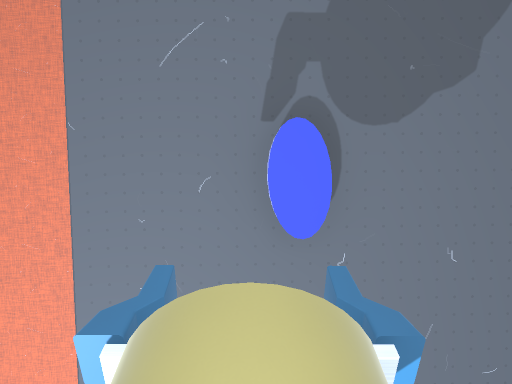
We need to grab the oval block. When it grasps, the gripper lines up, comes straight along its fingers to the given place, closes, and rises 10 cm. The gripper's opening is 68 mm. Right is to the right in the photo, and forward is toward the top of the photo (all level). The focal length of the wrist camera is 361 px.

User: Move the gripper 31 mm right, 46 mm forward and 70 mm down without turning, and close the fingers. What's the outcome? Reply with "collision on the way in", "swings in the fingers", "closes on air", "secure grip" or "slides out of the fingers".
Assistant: secure grip

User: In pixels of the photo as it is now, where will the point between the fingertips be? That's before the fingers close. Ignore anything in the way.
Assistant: (300, 177)

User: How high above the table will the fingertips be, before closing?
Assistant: 10 mm

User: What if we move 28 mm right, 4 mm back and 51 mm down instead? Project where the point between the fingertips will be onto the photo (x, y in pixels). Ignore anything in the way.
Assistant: (297, 261)

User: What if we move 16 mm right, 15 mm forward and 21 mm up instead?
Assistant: (290, 261)

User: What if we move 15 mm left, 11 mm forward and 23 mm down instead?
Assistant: (221, 247)

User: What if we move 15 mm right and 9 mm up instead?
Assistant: (286, 288)

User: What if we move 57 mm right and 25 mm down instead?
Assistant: (359, 266)

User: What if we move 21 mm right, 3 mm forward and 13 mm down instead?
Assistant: (294, 268)

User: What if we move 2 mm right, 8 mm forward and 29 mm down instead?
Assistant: (255, 250)
